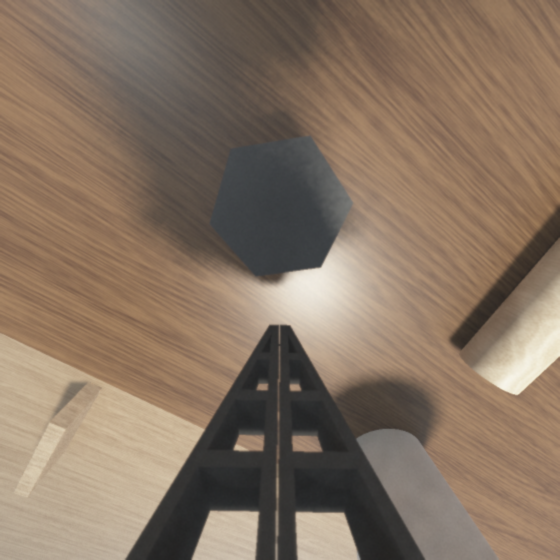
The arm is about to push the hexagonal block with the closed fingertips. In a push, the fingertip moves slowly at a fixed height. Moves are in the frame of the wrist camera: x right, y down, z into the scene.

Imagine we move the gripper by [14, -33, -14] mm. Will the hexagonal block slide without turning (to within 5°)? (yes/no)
no
